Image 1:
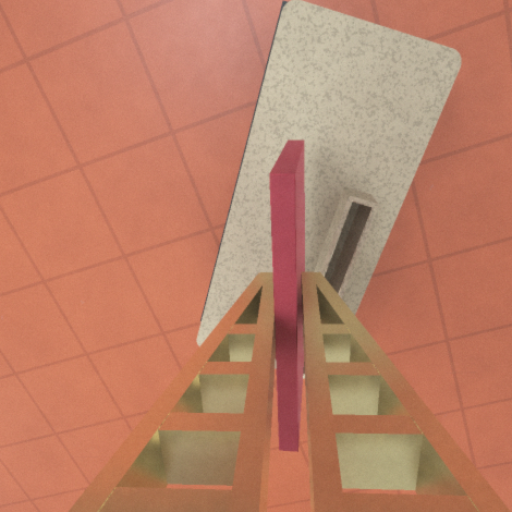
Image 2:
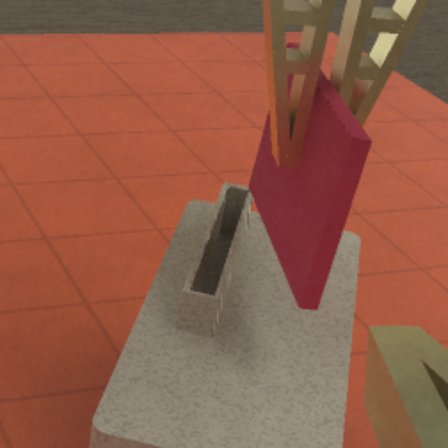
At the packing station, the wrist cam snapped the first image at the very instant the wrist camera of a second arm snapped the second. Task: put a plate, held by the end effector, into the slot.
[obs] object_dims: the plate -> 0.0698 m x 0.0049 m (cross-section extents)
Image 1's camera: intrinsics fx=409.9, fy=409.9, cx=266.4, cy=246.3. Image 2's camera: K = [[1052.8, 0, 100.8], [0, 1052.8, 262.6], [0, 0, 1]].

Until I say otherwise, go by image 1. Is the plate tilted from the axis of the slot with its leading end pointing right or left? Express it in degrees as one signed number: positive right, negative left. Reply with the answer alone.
3.8

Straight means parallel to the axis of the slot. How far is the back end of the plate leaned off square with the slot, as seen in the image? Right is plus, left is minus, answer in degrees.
-3.8°

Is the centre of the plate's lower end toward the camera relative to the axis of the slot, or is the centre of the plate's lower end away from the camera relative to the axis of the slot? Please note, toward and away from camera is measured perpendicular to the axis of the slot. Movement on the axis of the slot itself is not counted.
toward

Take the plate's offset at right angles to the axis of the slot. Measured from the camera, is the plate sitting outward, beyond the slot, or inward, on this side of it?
Inward

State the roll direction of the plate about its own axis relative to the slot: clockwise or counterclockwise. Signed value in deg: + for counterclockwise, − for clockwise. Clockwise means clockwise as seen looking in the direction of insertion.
17.9

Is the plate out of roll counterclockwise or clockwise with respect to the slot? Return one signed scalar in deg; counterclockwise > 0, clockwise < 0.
17.9

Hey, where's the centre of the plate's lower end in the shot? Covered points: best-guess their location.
(297, 250)

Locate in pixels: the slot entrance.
(327, 296)

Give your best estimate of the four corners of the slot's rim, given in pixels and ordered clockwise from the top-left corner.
(352, 202), (372, 207), (305, 375), (289, 370)

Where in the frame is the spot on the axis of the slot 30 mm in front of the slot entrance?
(335, 345)

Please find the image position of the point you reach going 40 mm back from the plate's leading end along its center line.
(288, 317)

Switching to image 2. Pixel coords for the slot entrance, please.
(222, 234)

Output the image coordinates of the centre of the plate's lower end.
(279, 243)

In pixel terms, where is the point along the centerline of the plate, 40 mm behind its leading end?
(318, 109)

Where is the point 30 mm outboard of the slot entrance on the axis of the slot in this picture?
(239, 142)

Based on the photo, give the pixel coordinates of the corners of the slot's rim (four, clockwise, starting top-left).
(228, 185), (249, 189), (214, 294), (189, 289)

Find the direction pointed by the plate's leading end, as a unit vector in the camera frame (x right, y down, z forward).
[-0.17, 0.86, 0.48]

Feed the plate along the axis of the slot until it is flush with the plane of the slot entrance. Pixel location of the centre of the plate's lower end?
(272, 274)

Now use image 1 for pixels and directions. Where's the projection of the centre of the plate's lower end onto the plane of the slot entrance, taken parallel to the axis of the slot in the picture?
(296, 239)

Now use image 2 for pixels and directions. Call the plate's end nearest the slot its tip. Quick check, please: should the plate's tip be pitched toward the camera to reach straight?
No

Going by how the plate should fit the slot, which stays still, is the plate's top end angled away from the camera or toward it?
The top end is angled 1.5 degrees away from the camera.

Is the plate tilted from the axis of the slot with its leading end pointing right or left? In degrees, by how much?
left, 3.5°

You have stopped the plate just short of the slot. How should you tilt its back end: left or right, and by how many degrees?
Left, 3.5°
